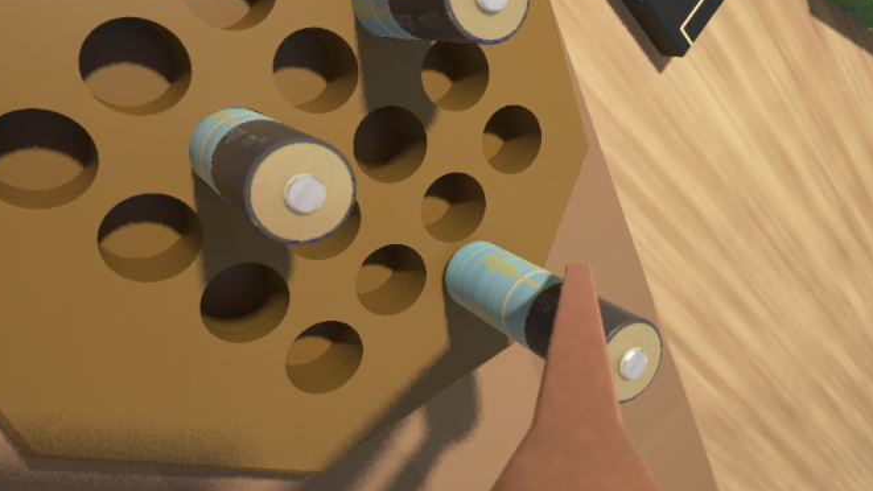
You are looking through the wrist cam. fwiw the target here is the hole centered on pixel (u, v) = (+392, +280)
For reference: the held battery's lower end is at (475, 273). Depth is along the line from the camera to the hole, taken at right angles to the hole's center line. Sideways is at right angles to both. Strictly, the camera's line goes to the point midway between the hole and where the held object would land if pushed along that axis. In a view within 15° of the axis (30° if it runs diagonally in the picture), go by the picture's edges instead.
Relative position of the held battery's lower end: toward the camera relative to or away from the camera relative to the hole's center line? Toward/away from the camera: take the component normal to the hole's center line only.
away
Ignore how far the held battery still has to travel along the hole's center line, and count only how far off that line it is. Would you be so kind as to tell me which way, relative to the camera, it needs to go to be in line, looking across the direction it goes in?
Toward the camera
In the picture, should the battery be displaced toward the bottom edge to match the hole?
Yes
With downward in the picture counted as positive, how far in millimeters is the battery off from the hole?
-10.0 mm
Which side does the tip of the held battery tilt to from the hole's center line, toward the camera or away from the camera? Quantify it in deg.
0 degrees
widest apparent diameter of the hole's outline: 76 px
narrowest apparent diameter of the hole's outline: 65 px
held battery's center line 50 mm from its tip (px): (630, 362)
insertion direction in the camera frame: [-0.60, -0.22, 0.77]
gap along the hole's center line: 0.0015 m
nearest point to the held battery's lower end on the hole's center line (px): (395, 282)
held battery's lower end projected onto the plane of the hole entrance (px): (471, 271)
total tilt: 0 degrees
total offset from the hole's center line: 0.0178 m
